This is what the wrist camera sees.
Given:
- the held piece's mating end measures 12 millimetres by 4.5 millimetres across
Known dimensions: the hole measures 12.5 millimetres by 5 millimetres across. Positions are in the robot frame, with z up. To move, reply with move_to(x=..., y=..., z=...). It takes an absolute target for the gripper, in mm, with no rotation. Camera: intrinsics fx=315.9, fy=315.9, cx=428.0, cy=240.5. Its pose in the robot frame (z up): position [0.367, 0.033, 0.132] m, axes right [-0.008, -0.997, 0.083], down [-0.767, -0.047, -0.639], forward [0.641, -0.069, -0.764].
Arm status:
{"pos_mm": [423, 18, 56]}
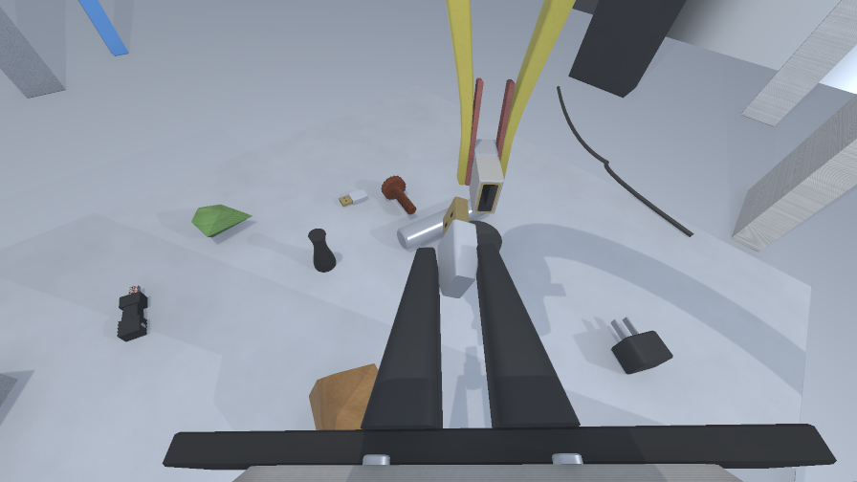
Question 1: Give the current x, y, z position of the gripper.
[423, 18, 56]

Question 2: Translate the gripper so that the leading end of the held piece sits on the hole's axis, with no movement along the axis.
move_to(x=423, y=7, z=60)

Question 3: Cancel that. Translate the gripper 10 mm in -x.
move_to(x=413, y=18, z=56)
